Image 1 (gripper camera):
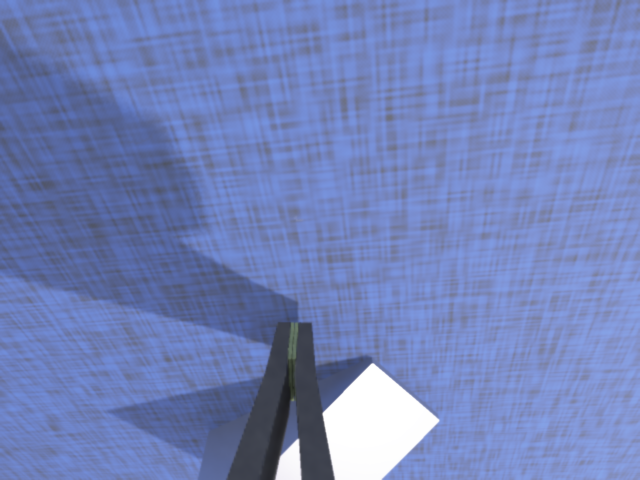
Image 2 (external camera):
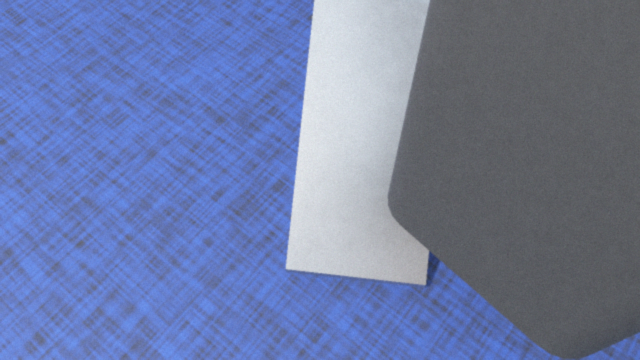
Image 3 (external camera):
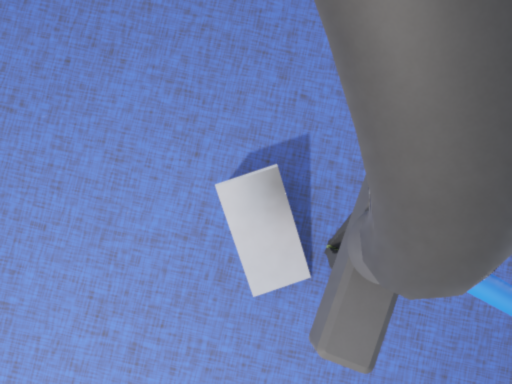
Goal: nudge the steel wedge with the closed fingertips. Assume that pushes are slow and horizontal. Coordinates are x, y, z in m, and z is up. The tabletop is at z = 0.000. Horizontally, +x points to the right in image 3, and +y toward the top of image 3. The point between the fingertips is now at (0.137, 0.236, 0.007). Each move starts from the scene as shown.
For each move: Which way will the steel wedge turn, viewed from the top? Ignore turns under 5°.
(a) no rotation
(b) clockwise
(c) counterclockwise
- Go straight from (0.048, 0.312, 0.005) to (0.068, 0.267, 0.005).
a
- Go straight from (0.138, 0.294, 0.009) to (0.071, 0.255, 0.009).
b
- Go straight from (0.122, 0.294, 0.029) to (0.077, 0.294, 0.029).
c
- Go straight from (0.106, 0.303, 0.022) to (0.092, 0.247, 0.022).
b
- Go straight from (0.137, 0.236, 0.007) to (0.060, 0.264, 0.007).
b
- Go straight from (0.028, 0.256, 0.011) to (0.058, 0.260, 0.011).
a
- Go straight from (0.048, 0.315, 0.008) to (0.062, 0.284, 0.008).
a
